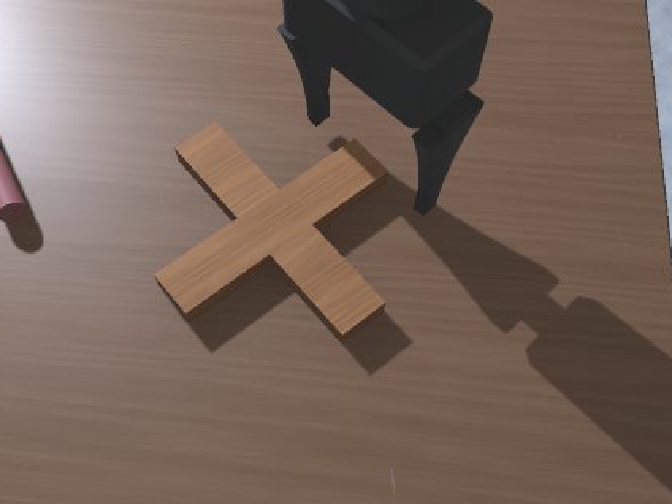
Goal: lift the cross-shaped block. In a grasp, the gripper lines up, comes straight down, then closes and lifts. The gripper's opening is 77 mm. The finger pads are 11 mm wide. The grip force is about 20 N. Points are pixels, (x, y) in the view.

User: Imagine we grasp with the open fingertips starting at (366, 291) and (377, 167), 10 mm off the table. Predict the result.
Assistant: A finger hits the cross-shaped block on the way in.
